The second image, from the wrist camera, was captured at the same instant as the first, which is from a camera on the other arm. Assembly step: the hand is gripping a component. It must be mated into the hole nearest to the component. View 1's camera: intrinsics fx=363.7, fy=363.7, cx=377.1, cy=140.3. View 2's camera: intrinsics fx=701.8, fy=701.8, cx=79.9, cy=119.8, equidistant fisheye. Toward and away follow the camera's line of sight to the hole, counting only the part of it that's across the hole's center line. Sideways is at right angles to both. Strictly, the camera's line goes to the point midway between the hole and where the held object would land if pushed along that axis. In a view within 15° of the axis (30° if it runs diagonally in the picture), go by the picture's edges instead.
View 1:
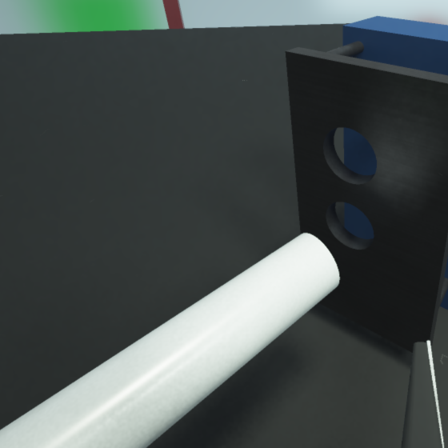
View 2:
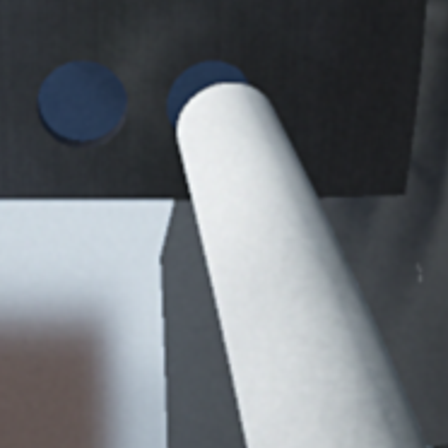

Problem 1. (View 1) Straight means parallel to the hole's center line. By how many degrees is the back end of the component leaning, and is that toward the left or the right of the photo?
10.5°, toward the left.
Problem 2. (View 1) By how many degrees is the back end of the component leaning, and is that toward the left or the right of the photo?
10.5°, toward the left.
